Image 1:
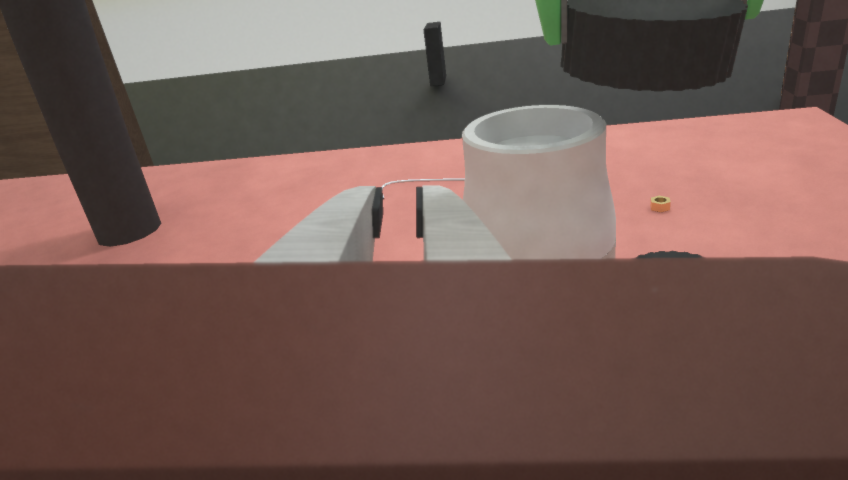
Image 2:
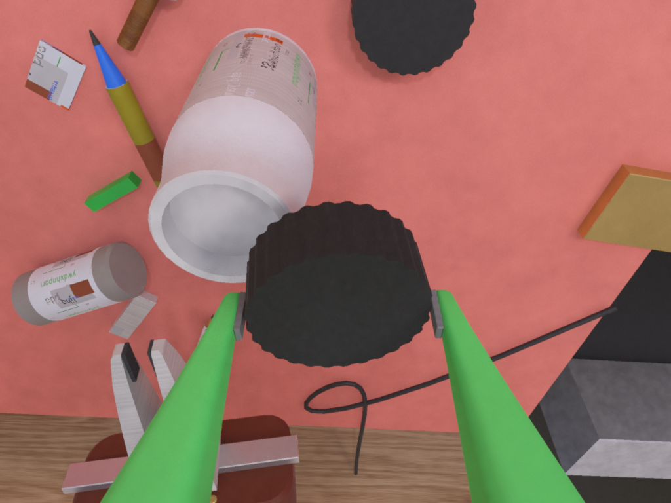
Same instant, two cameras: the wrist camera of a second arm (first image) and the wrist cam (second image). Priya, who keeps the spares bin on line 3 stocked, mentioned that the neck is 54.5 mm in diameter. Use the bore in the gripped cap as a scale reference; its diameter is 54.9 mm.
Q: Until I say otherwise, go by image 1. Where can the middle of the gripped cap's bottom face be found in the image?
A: (642, 66)
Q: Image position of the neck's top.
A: (532, 125)
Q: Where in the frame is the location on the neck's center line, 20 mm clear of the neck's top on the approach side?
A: (530, 72)
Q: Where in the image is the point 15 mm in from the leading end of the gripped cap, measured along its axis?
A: (649, 23)
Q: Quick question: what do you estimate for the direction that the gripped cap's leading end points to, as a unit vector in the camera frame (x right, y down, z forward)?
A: [0.04, 0.85, 0.53]
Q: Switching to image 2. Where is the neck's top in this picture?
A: (223, 234)
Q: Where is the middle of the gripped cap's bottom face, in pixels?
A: (333, 266)
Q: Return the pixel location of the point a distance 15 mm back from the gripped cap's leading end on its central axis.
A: (337, 301)
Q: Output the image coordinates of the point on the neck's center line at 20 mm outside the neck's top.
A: (213, 272)
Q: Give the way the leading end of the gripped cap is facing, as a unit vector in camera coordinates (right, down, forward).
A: [-0.09, -0.71, 0.69]
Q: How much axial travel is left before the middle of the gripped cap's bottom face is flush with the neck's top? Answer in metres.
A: 0.0172 m
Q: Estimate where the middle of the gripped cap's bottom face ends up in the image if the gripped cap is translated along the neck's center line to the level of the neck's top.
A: (333, 234)
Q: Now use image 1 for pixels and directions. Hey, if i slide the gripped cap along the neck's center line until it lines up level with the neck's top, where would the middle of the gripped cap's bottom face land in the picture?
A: (640, 112)
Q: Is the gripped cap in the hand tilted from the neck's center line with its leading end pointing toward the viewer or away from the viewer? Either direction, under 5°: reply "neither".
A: neither
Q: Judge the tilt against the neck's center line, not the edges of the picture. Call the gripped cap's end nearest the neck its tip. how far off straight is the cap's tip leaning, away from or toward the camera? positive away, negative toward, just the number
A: +2°
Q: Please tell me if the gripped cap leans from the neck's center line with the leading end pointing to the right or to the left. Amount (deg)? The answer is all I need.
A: 6° left
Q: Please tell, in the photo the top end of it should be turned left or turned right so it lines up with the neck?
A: left
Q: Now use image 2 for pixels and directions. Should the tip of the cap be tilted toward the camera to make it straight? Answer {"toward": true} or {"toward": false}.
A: {"toward": false}
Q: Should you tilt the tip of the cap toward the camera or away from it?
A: away
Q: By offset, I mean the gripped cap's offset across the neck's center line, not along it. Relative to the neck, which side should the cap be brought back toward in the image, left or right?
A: Left
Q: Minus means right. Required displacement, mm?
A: 40.2 mm
